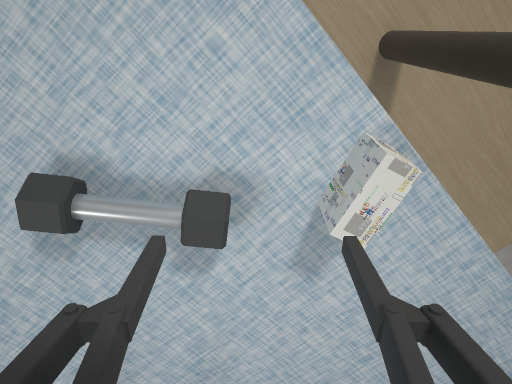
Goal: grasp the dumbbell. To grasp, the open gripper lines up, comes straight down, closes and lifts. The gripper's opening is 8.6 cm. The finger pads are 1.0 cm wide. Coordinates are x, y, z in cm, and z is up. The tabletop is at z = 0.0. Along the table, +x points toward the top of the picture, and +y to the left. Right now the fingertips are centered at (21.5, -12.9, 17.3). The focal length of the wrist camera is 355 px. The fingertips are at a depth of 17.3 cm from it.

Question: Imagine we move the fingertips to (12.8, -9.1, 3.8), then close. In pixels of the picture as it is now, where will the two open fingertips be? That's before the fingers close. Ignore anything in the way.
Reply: (168, 244) and (260, 244)

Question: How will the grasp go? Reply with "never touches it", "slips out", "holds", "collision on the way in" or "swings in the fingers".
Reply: slips out

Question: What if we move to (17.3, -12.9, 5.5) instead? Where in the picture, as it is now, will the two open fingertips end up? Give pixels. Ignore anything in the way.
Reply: (203, 209) and (305, 209)

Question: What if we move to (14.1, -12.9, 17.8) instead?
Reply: (177, 362) and (331, 362)

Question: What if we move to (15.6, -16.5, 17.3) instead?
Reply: (242, 334) and (396, 334)

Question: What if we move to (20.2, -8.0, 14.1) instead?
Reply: (97, 233) and (245, 233)

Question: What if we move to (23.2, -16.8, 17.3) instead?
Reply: (246, 212) and (430, 213)

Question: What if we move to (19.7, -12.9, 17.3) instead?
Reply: (169, 274) and (338, 275)

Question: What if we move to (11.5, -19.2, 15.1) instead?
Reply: (286, 354) and (416, 354)

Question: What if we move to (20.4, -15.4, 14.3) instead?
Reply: (223, 231) and (372, 231)
